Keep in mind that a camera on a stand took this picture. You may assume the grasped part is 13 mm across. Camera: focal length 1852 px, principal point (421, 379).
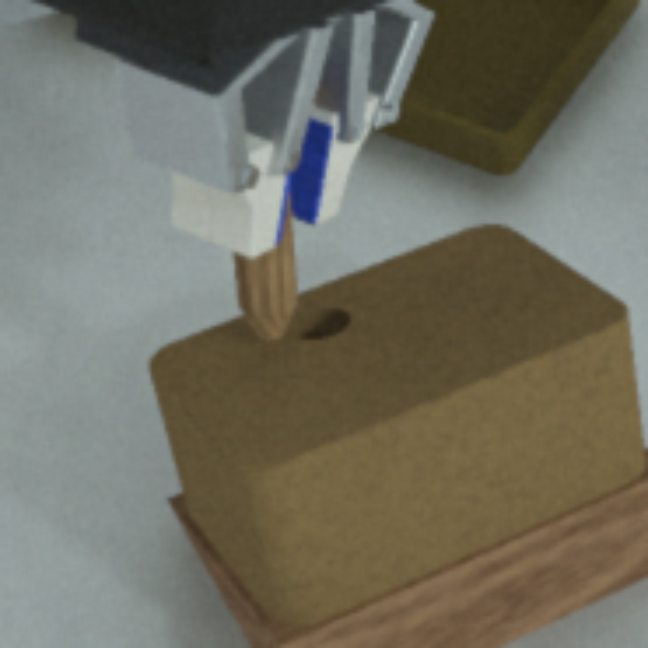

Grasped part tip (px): (271, 337)
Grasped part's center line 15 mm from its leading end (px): (265, 270)
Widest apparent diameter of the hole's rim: 63 px
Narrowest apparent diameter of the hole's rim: 30 px
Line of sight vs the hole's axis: 62°
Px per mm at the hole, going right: 4.6
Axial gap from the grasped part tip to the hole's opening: 2 mm
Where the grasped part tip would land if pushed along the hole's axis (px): (272, 343)
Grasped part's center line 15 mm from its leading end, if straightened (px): (256, 276)

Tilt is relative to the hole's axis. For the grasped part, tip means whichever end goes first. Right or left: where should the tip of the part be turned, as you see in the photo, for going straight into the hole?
right

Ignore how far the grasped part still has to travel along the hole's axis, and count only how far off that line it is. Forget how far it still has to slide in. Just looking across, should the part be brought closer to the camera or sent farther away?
farther away

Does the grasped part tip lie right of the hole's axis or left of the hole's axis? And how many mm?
Left, 11 mm

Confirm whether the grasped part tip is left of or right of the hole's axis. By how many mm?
Left, 11 mm

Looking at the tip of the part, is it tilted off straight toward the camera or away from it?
Toward

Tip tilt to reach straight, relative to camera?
9° away from the camera.
